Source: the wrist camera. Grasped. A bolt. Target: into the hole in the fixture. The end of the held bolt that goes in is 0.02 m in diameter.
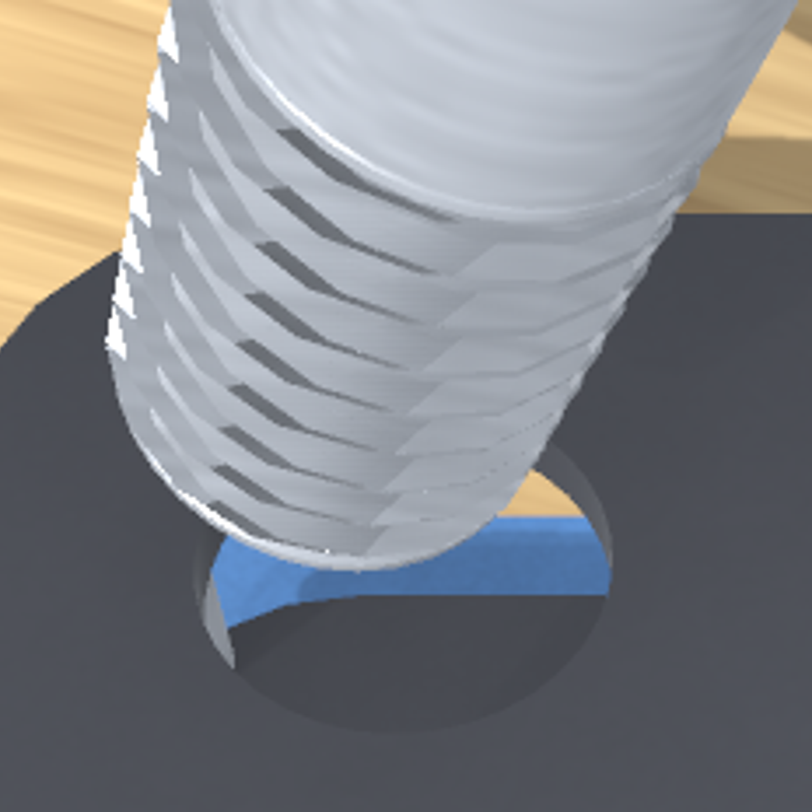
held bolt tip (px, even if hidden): x=330, y=376
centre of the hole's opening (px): x=403, y=558
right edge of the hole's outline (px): x=609, y=530
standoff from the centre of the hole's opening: 11.1 mm
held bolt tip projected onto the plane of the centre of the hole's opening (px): x=357, y=533
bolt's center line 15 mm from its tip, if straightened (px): x=285, y=111
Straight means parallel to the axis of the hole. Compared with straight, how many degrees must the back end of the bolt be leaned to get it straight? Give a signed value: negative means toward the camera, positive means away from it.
+15°
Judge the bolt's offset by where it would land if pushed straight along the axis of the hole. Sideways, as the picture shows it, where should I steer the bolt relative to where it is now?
Further right
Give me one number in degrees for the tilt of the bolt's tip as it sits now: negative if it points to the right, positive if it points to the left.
+15°
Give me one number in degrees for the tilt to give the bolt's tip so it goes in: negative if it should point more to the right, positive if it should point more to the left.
-15°
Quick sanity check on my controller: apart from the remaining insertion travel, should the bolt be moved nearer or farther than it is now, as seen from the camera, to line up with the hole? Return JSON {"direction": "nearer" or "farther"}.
{"direction": "nearer"}
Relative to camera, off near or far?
Far
